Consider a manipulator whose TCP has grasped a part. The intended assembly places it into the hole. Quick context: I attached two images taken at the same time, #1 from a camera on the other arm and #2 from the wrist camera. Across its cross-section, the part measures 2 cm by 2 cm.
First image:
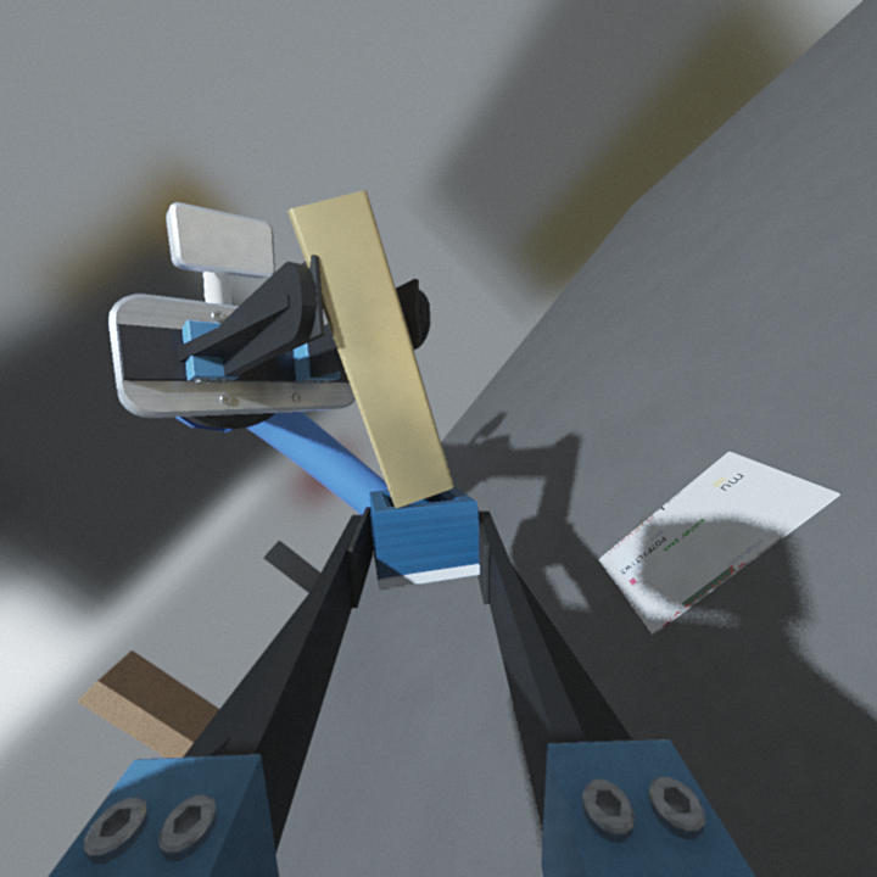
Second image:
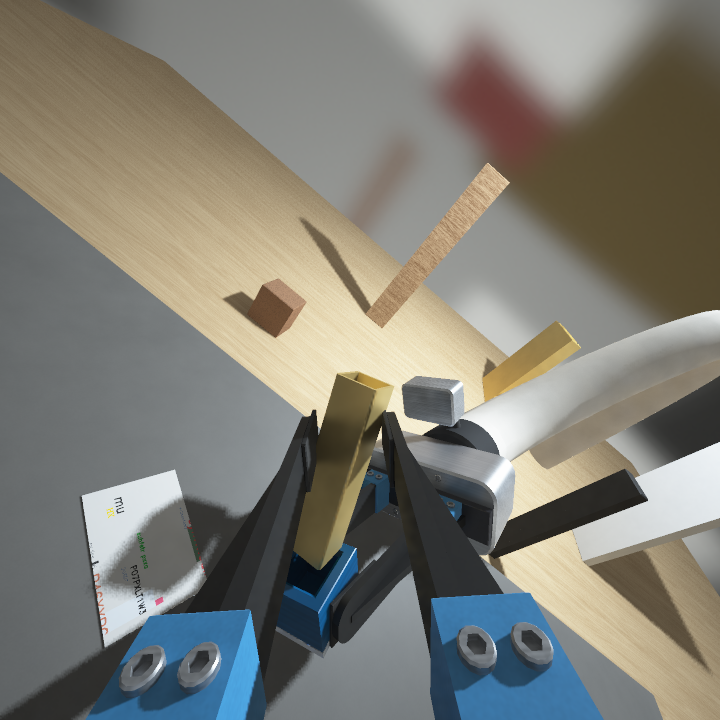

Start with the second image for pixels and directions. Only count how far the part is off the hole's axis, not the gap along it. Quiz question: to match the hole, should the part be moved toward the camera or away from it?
Toward it

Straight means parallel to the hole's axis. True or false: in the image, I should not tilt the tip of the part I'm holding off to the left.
True

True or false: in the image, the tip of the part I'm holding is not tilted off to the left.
False

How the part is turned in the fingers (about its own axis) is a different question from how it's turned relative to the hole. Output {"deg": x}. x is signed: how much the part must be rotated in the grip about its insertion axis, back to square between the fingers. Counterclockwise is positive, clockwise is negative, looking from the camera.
{"deg": 30.0}

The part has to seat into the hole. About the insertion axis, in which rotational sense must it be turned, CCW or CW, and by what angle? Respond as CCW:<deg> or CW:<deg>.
CCW:3.1

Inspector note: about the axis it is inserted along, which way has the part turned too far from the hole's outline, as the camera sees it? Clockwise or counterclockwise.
clockwise

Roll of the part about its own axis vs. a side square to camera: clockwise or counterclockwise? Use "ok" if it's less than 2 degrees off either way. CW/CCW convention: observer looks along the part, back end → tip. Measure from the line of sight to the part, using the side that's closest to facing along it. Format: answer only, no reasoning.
clockwise
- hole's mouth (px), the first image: [418, 495]
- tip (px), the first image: [420, 485]
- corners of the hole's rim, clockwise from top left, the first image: [387, 493], [439, 487], [452, 498], [392, 505]
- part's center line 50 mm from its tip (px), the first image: [372, 340]
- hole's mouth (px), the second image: [308, 563]
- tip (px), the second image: [314, 545]
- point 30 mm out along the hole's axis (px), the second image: [301, 508]
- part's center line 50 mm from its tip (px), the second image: [344, 451]
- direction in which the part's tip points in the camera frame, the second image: [-0.29, 0.94, 0.16]
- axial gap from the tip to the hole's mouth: 0.0048 m
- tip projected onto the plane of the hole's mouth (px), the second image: [315, 553]
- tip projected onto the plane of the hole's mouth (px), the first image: [421, 499]
